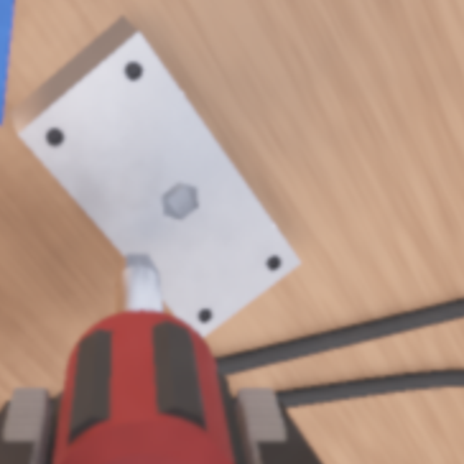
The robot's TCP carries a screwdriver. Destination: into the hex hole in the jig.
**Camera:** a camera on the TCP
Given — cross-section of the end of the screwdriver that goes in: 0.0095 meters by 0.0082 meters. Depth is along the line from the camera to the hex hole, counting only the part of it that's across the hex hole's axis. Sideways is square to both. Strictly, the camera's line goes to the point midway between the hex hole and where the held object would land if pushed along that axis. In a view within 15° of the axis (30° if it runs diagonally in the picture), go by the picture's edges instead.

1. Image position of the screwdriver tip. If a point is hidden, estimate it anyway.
(137, 271)

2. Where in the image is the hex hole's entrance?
(180, 201)

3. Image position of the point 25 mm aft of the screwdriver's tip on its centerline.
(138, 314)

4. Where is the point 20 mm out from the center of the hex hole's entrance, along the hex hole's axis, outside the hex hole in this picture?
(208, 241)

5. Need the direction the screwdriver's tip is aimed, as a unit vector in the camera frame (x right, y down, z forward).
[0.00, -0.46, 0.89]

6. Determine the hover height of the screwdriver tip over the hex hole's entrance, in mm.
17.1

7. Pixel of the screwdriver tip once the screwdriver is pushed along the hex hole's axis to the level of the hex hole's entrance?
(117, 236)

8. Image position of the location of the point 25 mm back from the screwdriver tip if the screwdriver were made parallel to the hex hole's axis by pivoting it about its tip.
(171, 332)

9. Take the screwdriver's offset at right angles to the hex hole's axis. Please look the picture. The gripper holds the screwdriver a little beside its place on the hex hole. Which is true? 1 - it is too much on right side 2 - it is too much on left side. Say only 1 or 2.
2

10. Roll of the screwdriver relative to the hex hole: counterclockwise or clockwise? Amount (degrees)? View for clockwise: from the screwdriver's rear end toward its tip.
23 deg counterclockwise

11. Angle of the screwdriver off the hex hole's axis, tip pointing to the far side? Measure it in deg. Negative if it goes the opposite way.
17

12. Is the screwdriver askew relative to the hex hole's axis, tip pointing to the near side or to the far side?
Far side
